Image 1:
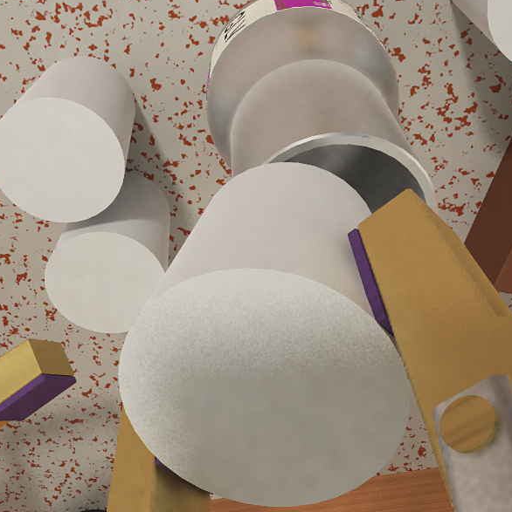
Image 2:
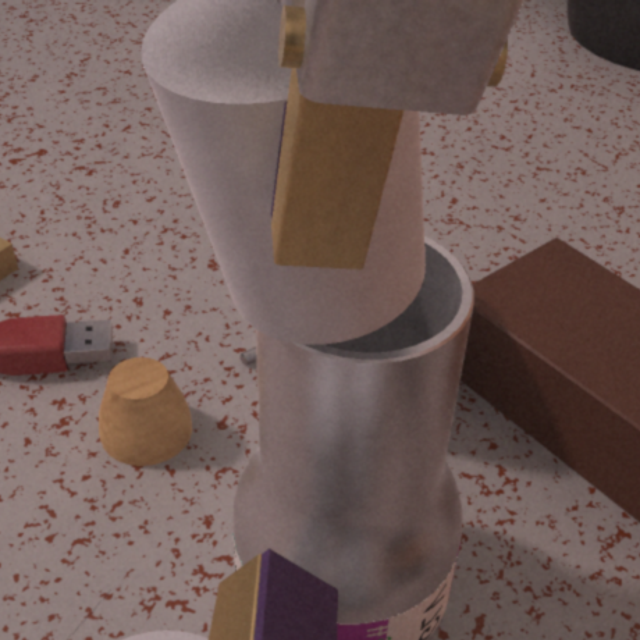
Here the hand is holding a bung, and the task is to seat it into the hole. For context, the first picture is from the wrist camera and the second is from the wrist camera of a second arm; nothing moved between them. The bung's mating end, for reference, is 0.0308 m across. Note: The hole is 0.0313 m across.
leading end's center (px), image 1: (286, 247)
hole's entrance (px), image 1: (334, 228)
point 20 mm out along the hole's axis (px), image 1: (352, 296)
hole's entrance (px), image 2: (364, 284)
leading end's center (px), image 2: (327, 272)
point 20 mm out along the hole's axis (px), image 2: (372, 177)
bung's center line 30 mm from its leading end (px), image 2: (291, 97)
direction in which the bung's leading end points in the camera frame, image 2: [0.13, 0.67, 0.73]
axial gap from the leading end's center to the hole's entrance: 7.3 mm
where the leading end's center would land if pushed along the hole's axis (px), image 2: (326, 310)
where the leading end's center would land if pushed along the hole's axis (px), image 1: (283, 225)
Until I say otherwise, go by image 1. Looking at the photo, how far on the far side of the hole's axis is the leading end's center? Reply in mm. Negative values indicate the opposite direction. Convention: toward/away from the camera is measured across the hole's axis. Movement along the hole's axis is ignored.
-2.8
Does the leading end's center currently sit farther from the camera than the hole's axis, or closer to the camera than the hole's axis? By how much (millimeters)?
closer, 2.8 mm
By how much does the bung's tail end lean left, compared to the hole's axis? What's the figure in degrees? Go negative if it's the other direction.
8
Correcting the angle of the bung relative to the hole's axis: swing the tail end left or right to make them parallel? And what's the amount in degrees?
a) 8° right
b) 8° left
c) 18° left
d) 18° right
a
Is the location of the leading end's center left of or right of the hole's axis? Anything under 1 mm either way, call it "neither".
left
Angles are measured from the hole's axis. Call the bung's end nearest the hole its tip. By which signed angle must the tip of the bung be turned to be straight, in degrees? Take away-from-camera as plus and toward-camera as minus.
-8°
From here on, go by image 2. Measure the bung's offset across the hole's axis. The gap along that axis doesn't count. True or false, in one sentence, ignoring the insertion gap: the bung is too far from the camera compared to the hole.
False, it is not too far from the camera.
